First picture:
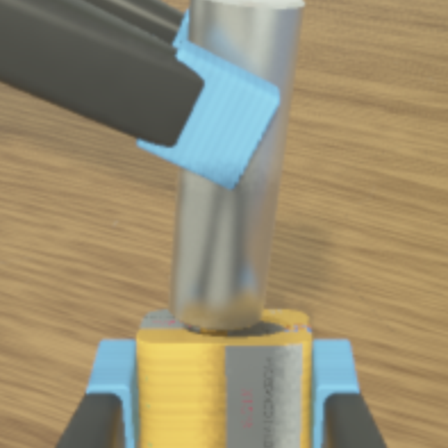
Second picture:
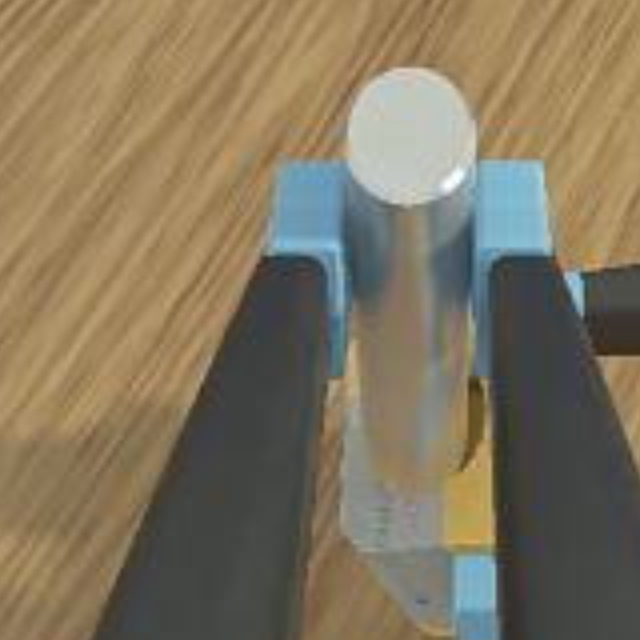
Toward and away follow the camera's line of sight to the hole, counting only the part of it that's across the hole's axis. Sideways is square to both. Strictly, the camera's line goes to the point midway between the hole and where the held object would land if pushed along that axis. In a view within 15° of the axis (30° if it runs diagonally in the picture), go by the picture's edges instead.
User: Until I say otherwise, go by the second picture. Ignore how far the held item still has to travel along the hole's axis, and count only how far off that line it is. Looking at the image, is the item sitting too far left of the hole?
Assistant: Yes
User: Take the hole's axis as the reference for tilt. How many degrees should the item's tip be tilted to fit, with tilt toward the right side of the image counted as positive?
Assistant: 15.6°
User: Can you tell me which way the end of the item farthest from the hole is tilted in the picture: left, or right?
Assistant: Right
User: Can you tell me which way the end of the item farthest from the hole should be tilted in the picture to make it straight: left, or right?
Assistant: Left
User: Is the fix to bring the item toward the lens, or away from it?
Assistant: Away from the lens, 3.5 mm.
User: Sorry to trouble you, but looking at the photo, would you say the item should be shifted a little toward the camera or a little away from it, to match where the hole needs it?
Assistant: away
